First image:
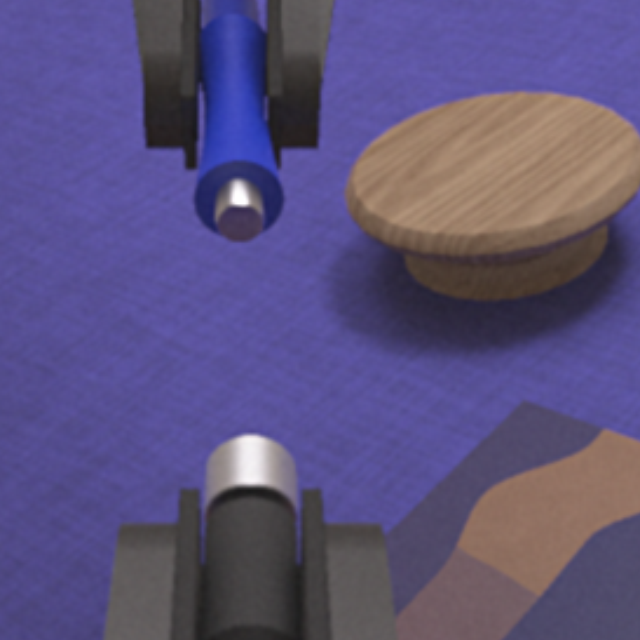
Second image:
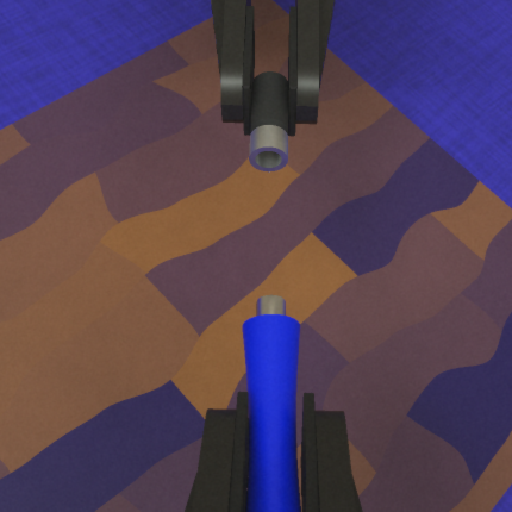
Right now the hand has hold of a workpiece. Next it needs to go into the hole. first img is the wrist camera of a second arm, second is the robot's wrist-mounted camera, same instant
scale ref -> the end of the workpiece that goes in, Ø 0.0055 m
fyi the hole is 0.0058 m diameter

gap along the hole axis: 37 mm
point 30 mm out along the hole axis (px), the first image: [250, 286]
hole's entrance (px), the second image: [268, 159]
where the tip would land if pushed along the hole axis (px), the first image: [237, 441]
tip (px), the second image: [271, 301]
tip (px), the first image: [240, 223]

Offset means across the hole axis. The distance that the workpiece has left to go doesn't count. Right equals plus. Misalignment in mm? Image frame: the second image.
1 mm

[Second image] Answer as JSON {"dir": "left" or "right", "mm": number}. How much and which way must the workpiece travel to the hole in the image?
{"dir": "left", "mm": 1}

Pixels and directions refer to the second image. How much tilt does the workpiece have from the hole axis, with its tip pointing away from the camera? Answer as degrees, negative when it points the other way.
-2
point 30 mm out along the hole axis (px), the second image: [265, 278]
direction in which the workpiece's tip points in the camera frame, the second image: [-0.02, -0.84, 0.54]
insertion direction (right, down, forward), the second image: [0.01, -0.82, 0.57]
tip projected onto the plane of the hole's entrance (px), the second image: [274, 148]
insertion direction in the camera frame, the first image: [0.00, 0.49, -0.87]
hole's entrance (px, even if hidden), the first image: [250, 471]

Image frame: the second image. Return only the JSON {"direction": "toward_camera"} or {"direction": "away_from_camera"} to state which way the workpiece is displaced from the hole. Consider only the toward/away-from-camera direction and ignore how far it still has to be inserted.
{"direction": "toward_camera"}

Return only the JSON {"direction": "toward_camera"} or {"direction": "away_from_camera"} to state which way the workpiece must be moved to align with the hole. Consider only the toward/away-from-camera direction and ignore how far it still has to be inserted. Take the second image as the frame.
{"direction": "away_from_camera"}

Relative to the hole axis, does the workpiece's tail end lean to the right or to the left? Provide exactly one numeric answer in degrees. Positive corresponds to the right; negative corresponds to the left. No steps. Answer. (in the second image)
2

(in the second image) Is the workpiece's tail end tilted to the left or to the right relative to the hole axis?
right
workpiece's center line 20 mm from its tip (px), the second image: [272, 404]
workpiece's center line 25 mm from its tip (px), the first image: [235, 122]

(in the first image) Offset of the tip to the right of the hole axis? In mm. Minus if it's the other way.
-1

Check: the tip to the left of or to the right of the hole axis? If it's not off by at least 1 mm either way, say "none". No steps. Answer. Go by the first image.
left
